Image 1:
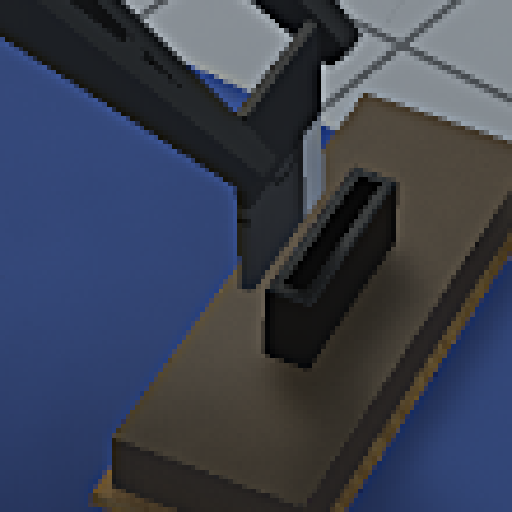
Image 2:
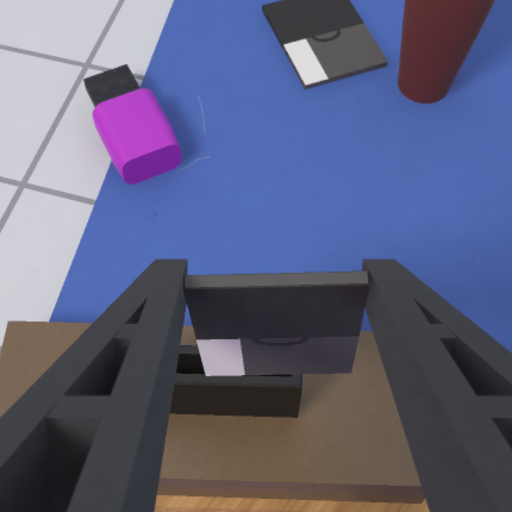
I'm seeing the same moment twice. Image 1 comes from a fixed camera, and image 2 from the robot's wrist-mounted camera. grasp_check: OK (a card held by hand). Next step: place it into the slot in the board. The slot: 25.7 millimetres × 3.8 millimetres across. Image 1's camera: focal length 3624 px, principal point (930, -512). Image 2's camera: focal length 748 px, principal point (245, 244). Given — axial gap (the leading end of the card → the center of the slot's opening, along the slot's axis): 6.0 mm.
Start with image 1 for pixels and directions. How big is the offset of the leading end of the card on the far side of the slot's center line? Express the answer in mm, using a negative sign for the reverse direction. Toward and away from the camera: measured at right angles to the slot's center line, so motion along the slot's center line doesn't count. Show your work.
Image 1: leading end at (282, 240), slot at (333, 232)
Image 2: leading end at (278, 369), slot at (218, 364)
Let g be the gap along the axis, d the offset away from image 1's camera, and s the offset to the right in image 1
s ≈ -7.5 mm
In image 1 it looks -1.3 mm out along the axis: 0.71 g + 0.7 d + 0.01 s = -1.3
In image 2 it looks 9.9 mm across the axis (right is positive): -0.95 d - 0.32 s = 9.9
Solving: g = 6.1 mm, d = -7.9 mm
Answer: -7.9

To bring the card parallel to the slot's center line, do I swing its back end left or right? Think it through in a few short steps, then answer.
Leading end at (282, 240)
30 mm back along its center line: (277, 78)
If it were straight, that would be at (288, 89)
The difference has a component of 11.5 px left
At about 7.03 px/mm, that's 11.5 / 7.03 = 1.6 mm
Its back end leans asin(1.6 / 30) = 3° that way, so its leading end points right
Answer: right

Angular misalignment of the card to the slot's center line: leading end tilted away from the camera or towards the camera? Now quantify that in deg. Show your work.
If it were straight, the card would be seen about 45° from end-on
It's seen about 50° from end-on
Its back end leans 50 - 45 = 5° away from the camera, so its leading end points towards the camera
Answer: towards, 5°
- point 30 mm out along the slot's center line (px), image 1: (340, 84)
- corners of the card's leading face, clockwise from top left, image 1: (310, 190), (323, 193), (253, 293), (239, 289)
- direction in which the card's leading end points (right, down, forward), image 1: [-0.06, 0.88, 0.47]
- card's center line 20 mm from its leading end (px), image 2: (276, 318)
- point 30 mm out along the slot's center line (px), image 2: (212, 271)
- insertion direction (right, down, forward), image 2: [0.00, 0.57, 0.82]
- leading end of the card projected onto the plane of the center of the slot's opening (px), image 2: (277, 384)
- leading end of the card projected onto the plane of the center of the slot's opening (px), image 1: (281, 269)

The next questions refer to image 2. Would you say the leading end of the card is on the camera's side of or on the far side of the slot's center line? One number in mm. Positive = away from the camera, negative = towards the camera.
-3.6

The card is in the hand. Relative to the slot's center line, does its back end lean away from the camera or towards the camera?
towards

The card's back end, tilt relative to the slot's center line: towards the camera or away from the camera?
towards
